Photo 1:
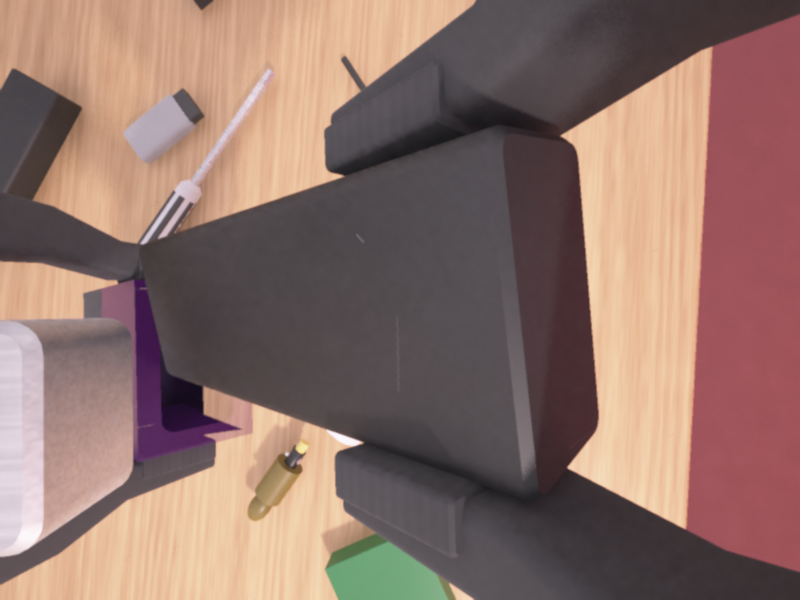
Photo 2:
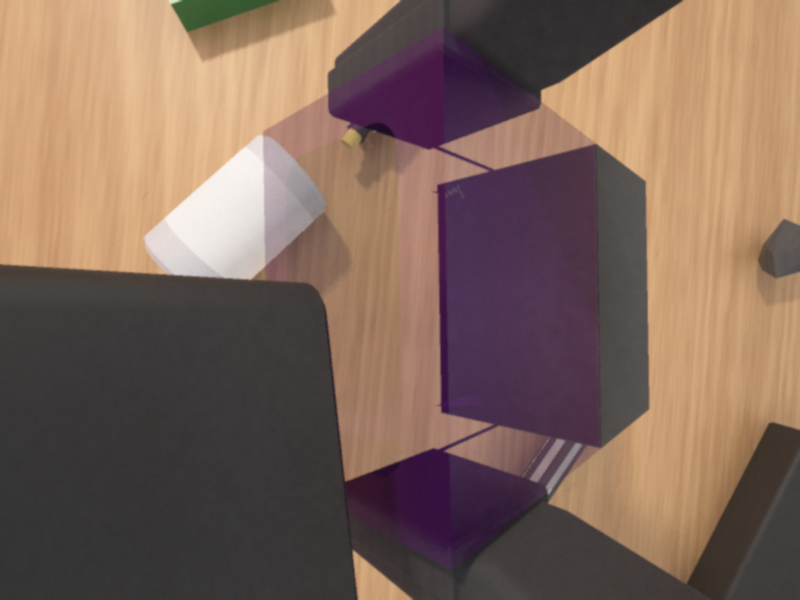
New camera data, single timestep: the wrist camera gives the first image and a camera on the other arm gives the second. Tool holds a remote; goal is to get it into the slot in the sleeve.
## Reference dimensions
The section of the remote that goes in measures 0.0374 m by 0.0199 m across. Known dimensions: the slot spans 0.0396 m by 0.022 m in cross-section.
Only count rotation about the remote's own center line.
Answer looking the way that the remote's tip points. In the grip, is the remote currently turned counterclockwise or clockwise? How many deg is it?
11.3 deg counterclockwise

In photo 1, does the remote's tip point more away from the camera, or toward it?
Away

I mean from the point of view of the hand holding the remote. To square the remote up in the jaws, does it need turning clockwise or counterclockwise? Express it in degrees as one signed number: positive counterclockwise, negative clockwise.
-11.3

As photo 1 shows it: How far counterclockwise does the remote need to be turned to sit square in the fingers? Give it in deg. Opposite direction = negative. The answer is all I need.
-11.3

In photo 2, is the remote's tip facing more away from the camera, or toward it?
Away
